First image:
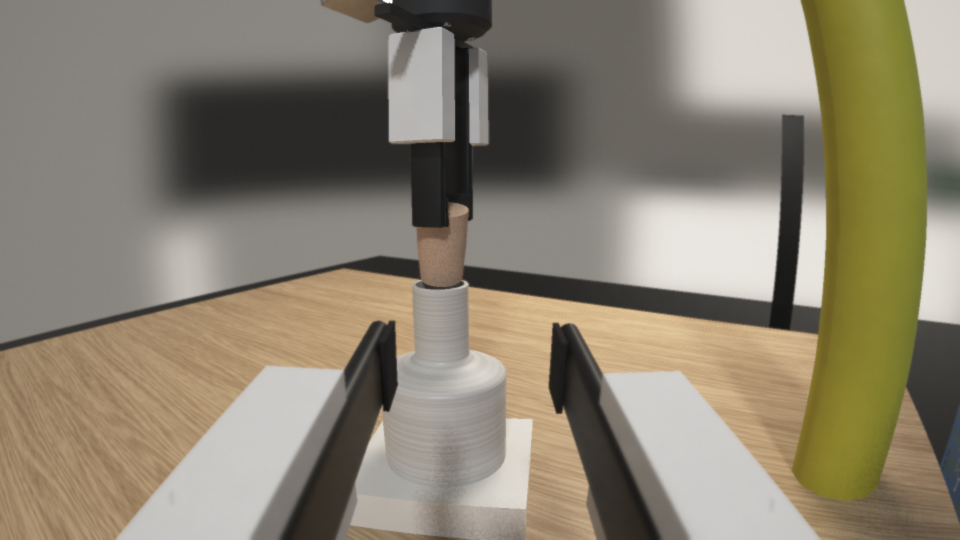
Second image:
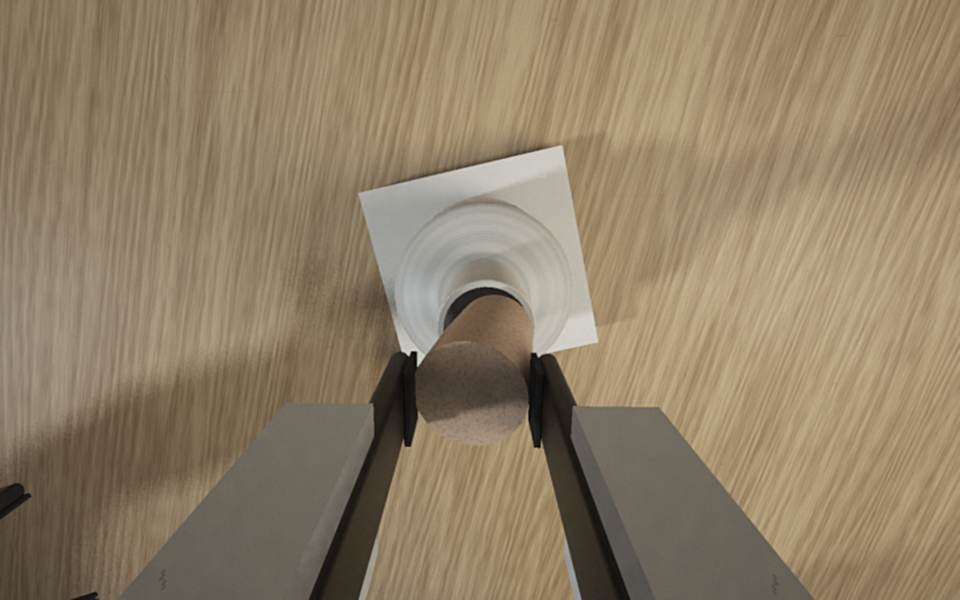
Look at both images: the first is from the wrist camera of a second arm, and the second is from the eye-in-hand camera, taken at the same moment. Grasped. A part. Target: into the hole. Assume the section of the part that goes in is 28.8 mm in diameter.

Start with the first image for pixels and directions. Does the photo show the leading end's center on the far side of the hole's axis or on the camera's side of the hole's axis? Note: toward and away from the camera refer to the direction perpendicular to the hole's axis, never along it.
Far side
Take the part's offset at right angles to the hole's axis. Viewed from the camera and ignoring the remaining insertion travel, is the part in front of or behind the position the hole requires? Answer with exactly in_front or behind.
behind
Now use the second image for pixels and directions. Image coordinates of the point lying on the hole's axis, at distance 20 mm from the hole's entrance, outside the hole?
(487, 347)
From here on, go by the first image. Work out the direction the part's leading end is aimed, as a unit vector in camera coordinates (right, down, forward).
[-0.04, 0.91, 0.41]
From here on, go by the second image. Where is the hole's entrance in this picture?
(486, 328)
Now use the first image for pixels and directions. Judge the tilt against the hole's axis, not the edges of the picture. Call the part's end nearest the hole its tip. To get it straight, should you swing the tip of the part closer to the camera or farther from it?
closer
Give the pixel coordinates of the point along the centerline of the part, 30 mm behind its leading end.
(441, 231)
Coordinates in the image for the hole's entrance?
(440, 283)
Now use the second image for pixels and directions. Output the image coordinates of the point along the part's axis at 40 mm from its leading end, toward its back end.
(472, 389)
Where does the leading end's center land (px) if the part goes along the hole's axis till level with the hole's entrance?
(495, 327)
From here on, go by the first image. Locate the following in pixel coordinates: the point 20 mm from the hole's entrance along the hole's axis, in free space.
(439, 250)
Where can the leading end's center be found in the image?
(441, 277)
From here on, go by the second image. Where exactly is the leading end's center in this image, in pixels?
(495, 330)
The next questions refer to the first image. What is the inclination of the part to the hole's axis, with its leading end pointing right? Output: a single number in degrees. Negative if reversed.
-1
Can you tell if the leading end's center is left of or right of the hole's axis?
Right
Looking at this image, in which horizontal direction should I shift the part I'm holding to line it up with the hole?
To the left.
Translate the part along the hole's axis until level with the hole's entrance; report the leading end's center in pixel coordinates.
(441, 282)
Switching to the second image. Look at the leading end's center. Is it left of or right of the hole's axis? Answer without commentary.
Right
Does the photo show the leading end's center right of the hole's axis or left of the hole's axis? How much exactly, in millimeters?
Right, 3.1 mm
